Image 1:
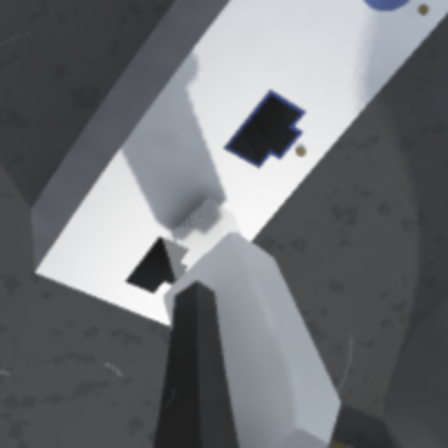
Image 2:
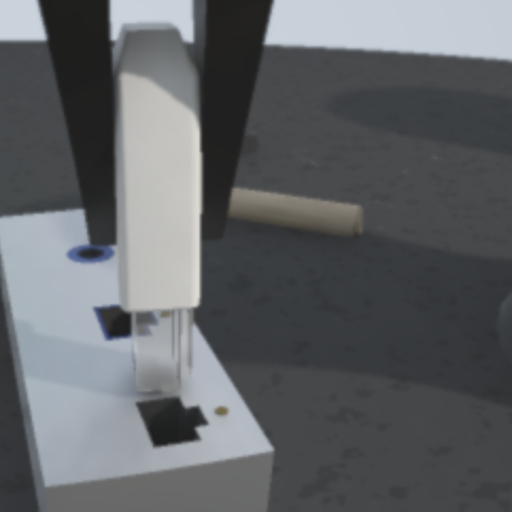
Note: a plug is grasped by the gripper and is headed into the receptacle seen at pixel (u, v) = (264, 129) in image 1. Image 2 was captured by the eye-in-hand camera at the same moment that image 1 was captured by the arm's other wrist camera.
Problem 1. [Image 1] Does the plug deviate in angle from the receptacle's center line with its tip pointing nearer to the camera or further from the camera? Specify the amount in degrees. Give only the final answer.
further, 0.2°

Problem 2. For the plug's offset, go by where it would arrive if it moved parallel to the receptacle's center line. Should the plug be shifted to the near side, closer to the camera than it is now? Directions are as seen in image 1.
Yes

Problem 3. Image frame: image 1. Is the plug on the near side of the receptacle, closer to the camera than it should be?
No

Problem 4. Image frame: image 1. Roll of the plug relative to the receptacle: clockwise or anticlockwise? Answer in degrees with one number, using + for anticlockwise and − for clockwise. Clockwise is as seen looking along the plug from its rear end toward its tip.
-8.9

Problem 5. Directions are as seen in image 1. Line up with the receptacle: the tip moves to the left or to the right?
right

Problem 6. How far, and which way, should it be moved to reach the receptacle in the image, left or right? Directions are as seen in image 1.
17.3 mm right

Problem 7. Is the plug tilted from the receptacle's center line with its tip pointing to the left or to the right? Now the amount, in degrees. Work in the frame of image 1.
left, 0.8°
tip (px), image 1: (198, 226)
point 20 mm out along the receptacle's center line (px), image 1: (298, 192)
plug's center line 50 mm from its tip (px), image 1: (277, 435)
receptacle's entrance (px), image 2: (121, 320)
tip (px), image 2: (155, 372)
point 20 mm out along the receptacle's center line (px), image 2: (118, 219)
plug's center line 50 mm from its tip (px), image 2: (150, 55)
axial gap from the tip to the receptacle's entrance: 0.0014 m
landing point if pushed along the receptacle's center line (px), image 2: (155, 379)
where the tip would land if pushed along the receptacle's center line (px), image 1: (197, 222)

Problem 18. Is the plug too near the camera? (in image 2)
Yes

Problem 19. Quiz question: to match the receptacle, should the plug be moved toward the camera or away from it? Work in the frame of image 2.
Away from it
